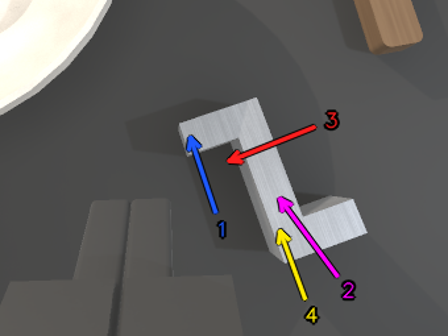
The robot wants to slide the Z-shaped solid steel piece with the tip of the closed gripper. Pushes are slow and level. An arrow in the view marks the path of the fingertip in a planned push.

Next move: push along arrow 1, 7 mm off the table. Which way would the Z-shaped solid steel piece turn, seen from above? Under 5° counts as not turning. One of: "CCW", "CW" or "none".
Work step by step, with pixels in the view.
The push goes from (215, 212) to (190, 138).
In the view, it goes mostly up.
The center of mass is at (263, 176).
The push's line passes left of the center of mass.
Pushing up, left of the center of mass, turns it clockwise.
Answer: CW
